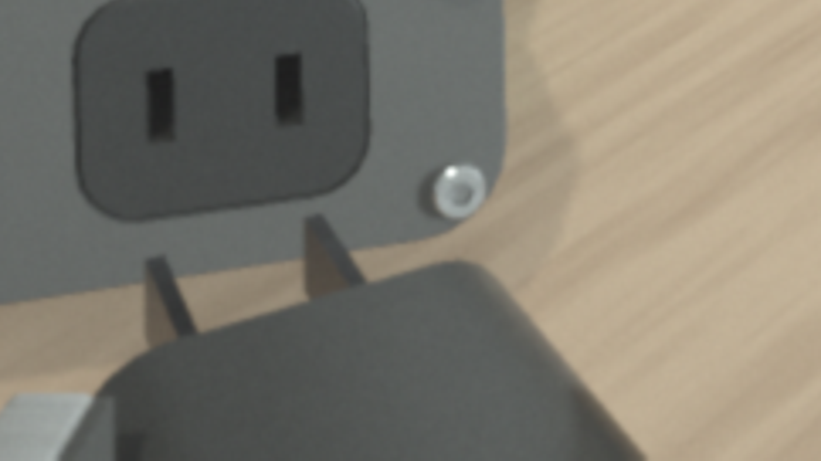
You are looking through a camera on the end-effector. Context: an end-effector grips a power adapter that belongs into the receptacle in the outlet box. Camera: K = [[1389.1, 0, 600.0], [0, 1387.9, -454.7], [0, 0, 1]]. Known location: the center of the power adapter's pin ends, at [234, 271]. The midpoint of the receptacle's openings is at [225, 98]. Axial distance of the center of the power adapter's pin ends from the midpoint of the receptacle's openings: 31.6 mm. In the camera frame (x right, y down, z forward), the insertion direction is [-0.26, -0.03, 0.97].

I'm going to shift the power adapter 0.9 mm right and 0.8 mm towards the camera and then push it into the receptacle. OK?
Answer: No. That move goes the wrong way. Swing the power adapter's rear end 15° left, pivoting on its tip. Move the power adapter 0.9 mm left and 0.8 mm towards the camera. Then push it straight in.
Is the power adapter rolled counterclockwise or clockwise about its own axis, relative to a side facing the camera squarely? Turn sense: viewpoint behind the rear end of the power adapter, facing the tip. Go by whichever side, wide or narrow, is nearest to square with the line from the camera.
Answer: clockwise
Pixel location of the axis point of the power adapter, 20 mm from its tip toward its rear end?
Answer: [313, 422]
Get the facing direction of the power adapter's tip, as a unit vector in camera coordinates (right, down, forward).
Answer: [-0.50, -0.06, 0.87]
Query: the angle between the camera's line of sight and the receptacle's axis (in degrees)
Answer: 23°
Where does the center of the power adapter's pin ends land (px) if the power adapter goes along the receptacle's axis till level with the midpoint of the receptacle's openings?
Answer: [234, 105]
